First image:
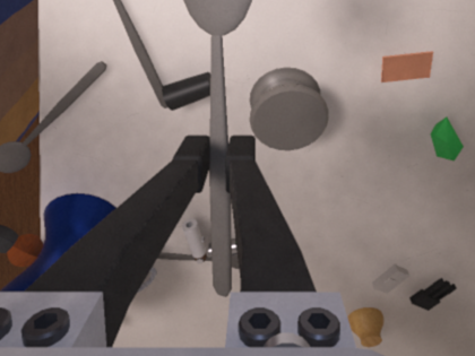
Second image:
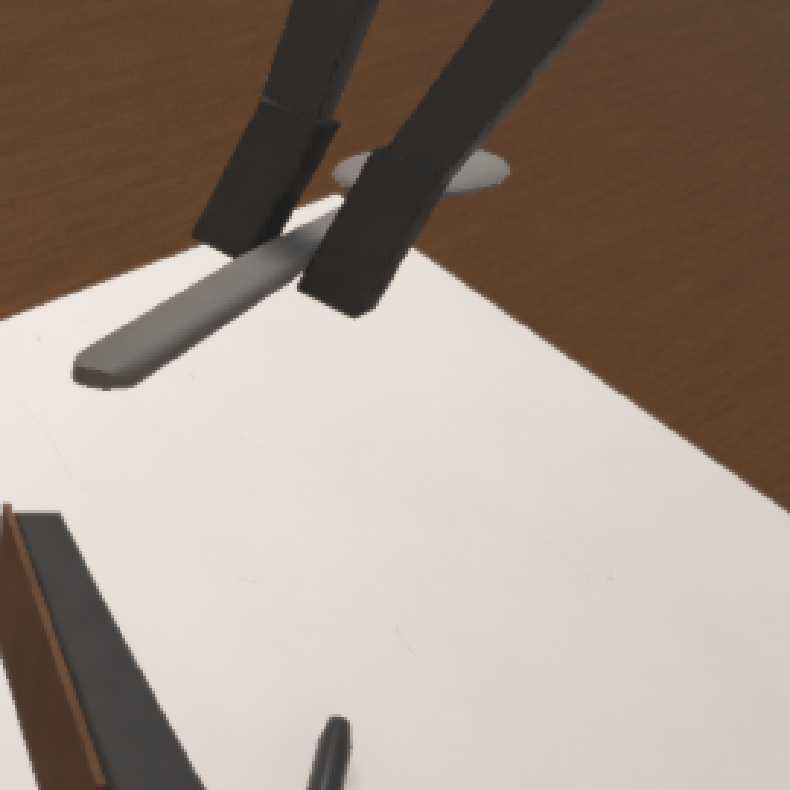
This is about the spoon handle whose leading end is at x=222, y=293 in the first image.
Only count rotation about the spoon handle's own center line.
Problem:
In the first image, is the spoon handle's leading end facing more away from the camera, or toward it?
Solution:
away
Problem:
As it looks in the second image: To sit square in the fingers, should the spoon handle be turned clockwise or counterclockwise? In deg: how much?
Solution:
clockwise, 21°
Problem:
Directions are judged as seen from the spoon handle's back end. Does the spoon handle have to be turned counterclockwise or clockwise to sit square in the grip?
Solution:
counterclockwise
